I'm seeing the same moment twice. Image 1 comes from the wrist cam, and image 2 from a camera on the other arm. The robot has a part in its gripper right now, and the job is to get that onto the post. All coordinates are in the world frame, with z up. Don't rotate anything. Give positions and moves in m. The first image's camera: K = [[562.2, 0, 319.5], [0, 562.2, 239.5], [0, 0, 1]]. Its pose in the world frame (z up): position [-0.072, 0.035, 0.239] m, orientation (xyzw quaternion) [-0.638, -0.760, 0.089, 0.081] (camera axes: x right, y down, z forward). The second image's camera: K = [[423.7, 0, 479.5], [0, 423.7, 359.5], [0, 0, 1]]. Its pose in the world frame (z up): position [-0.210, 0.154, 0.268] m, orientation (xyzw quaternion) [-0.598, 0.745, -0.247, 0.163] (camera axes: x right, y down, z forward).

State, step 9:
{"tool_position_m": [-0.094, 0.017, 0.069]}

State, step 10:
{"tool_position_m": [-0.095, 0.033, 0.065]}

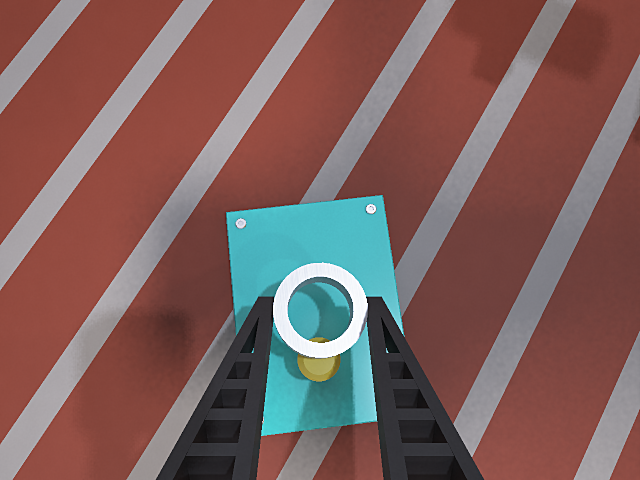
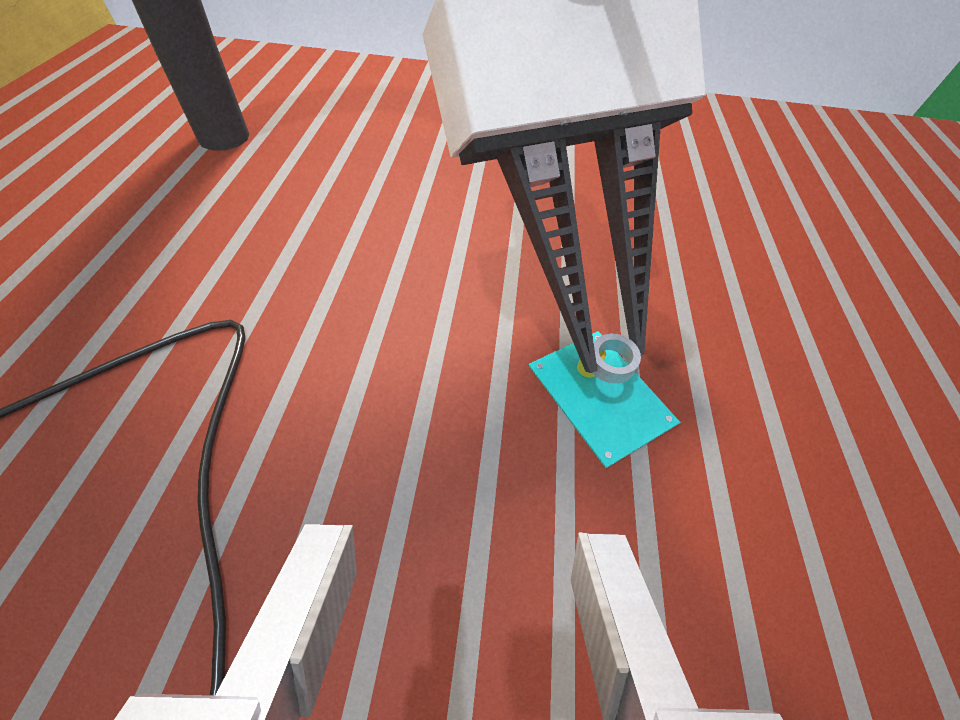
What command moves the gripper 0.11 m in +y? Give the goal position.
[-0.095, 0.143, 0.065]

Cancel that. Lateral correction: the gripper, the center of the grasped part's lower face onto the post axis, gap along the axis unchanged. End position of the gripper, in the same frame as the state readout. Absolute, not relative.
[-0.081, 0.036, 0.065]

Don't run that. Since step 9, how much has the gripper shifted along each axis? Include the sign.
[-0.001, 0.016, -0.004]
